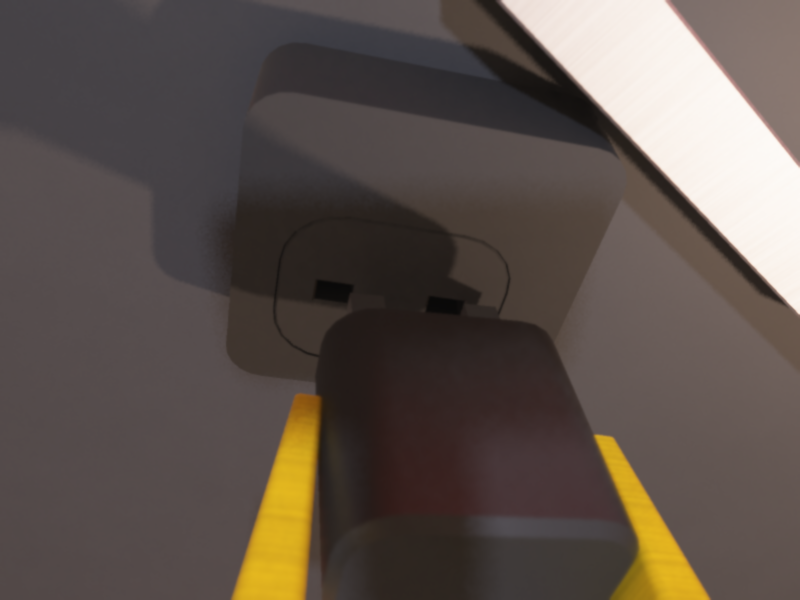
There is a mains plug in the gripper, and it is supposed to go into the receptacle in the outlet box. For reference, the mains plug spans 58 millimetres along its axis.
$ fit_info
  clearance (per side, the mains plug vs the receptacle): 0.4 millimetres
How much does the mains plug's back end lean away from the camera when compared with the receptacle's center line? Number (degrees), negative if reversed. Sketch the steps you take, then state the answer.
Tip at (421, 306)
50 mm back along its center line: (472, 532)
If it were straight, that would be at (440, 542)
The difference has a component of 6.7 px nearer to the camera
At about 4.09 px/mm, that's 6.7 / 4.09 = 1.6 mm
Its back end leans asin(1.6 / 50) = 2° that way, so its tip points further from the camera
Answer: -2
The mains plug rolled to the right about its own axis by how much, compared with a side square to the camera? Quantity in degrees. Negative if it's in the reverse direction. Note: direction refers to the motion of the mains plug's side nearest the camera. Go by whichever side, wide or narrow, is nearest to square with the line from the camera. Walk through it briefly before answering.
Across its tip, its midline runs from (348, 299) to (492, 313)
Square to the camera, that would run from (349, 322) to (494, 290)
So it's rolled about 23° to the right
Answer: +23
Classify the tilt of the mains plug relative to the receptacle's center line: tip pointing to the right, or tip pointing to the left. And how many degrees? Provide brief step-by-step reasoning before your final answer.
Tip at (421, 306)
50 mm back along its center line: (472, 532)
If it were straight, that would be at (440, 542)
The difference has a component of 32.1 px to the right
At about 7.35 px/mm, that's 32.1 / 7.35 = 4.4 mm
Its back end leans asin(4.4 / 50) = 5° that way, so its tip points to the left
Answer: left, 5°
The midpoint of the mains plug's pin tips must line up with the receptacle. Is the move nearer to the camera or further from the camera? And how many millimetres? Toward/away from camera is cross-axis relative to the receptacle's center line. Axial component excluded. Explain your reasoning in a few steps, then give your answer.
Tip at (421, 306), receptacle at (389, 301)
Gap along the axis ≈ 3.6 mm
Pushed straight in, it lands at (420, 294)
Its miss has a component of 4.7 px nearer to the camera
Scale that way ≈ 3.96 px/mm
Offset = 4.7 / 3.96 = 1.2 mm
Answer: further, 1.2 mm
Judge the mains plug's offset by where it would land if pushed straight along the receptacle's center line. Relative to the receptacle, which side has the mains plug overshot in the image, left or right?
Right
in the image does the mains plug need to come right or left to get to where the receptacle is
left
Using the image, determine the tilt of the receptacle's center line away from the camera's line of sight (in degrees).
40°
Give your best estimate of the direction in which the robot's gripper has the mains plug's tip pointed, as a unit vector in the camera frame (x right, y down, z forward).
[-0.11, -0.61, 0.79]
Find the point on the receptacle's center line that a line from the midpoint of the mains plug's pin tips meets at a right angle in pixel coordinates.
(390, 313)
